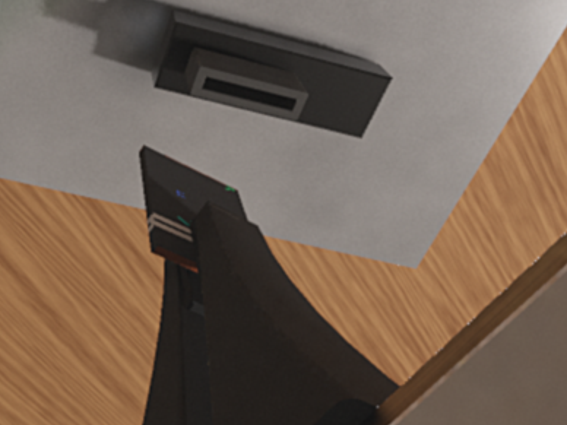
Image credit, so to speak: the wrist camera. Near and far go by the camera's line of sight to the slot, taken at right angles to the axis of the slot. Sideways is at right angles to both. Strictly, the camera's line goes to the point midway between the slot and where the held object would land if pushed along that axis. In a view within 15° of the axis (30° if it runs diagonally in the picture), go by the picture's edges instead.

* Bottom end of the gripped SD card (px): (189, 170)
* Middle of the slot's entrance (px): (249, 94)
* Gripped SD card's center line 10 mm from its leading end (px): (195, 198)
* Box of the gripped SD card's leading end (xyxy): [138, 144, 237, 196]
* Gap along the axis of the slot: 36 mm
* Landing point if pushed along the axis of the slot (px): (172, 98)
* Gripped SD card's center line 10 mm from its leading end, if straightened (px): (194, 197)
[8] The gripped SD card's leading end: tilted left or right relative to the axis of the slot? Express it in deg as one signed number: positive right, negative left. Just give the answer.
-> -0.3
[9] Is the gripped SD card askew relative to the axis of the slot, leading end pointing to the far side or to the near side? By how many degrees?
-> 2.0° to the near side
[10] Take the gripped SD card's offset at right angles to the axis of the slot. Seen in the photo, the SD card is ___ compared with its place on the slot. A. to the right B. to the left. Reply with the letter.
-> B
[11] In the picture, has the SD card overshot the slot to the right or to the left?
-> It has overshot to the left.
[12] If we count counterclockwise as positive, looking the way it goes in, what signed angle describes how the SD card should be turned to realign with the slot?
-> 14.6°
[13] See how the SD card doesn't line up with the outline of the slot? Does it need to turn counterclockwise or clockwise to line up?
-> counterclockwise
